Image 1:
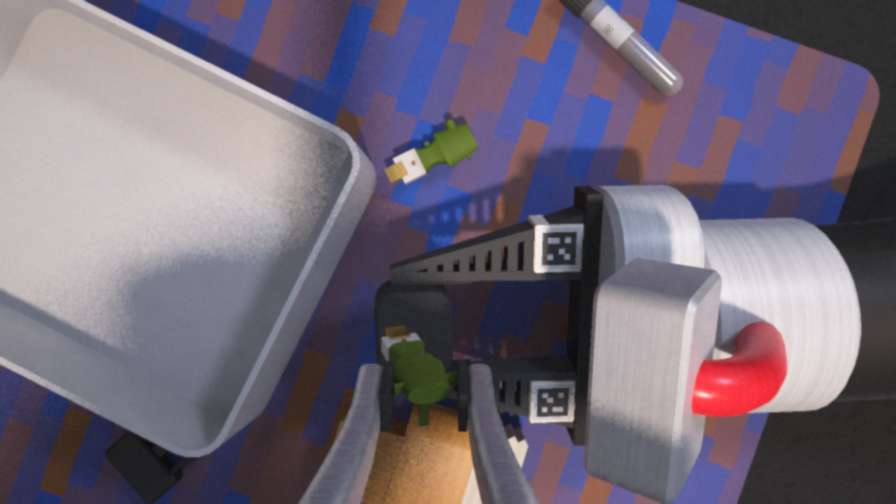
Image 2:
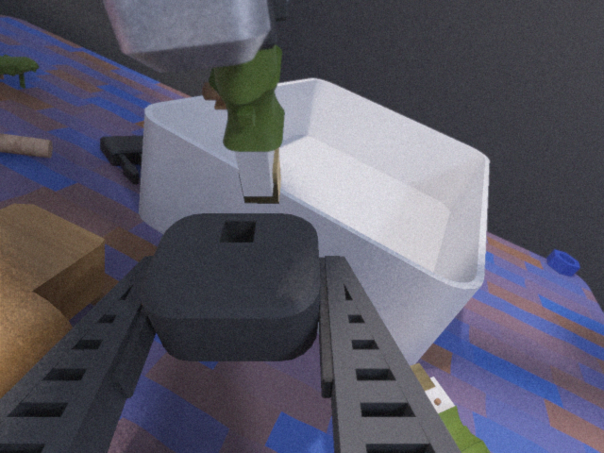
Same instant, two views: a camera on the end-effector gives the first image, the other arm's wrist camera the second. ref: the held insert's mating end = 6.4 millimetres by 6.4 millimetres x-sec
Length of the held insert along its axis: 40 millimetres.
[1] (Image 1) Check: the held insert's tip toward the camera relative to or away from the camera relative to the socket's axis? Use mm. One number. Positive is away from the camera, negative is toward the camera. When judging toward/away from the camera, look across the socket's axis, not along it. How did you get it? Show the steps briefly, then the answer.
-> Image 1: tip at [394, 335], socket at [395, 339]
Image 2: tip at [263, 191], socket at [238, 231]
Let g be the gap along the axis, d the offset away from image 1's camera, and s the offset to the right in image 1
s ≈ -0.2 mm
In image 1 it looks -1.2 mm out along the axis: 0.42 g + 0.91 d = -1.2
In image 2 it looks 6.8 mm out along the axis: 0.75 g + 0.16 d - 0.64 s = 6.8
Solving: g = 10.2 mm, d = -6.0 mm
=> -6.0

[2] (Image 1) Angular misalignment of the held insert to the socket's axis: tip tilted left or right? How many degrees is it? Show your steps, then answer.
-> Tip at [394, 335]
30 mm back along its center line: [420, 376]
If it were straight, that would be at [396, 379]
The difference has a component of 23.7 px right
At about 3.52 px/mm, that's 23.7 / 3.52 = 6.7 mm
Its back end leans asin(6.7 / 30) = 13° that way, so its tip points left
=> left, 13 deg

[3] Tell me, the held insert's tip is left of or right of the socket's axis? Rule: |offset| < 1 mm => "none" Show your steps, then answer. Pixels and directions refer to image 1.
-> Tip at [394, 335], socket at [395, 339]
Gap along the axis ≈ 10.1 mm
Pushed straight in, it lands at [394, 323]
Its miss has a component of 0.5 px left
Scale that way ≈ 2.86 px/mm
Offset = 0.5 / 2.86 = 0.2 mm
=> none
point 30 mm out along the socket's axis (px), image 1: [397, 380]
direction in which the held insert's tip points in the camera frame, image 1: [-0.32, -0.26, 0.91]
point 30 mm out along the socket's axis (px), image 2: [215, 86]
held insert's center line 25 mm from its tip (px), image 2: [247, 67]
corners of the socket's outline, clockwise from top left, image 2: [224, 220], [256, 220], [252, 242], [219, 242]
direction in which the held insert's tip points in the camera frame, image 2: [0.00, 0.58, 0.81]
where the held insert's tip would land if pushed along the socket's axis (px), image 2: [267, 230]
